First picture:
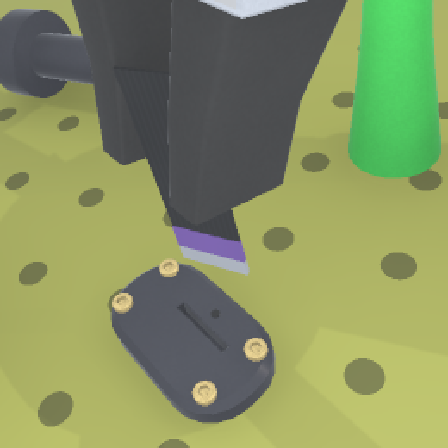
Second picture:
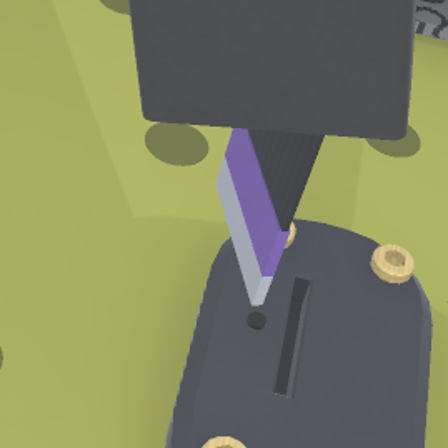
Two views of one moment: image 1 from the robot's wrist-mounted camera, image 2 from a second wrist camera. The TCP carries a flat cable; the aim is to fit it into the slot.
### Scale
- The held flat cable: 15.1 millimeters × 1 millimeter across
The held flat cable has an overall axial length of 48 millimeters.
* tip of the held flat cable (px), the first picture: (215, 264)
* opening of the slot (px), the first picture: (201, 325)
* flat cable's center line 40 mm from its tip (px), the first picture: (165, 111)
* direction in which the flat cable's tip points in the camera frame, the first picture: [0.24, 0.71, 0.66]
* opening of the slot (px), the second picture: (293, 332)
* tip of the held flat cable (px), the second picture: (237, 241)
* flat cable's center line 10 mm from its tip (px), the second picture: (263, 168)
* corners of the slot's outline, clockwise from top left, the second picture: (296, 274), (311, 279), (291, 395), (274, 390)
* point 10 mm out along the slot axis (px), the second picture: (319, 265)
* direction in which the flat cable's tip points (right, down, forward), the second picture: [-0.26, 0.74, 0.62]
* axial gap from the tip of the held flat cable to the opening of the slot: 12 mm
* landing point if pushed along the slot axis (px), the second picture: (212, 323)
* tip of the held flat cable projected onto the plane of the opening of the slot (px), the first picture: (225, 297)
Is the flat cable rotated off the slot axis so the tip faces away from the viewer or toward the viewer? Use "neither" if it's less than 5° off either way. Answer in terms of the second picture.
neither
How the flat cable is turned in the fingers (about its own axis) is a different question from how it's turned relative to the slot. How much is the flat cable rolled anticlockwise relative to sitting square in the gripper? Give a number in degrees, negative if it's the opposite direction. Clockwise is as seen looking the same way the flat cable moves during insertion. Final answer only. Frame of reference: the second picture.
+24
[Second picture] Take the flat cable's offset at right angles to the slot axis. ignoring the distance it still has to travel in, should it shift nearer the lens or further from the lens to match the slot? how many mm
further from the lens, 3 mm
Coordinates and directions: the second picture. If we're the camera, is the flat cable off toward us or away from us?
toward us
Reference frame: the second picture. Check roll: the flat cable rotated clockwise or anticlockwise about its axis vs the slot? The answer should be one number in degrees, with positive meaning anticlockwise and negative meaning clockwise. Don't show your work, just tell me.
+24
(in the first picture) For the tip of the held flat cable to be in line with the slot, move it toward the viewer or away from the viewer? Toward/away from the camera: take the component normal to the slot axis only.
toward
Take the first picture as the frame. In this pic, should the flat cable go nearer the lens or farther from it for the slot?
Nearer
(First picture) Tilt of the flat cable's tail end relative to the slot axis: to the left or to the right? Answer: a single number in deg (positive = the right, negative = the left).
-2
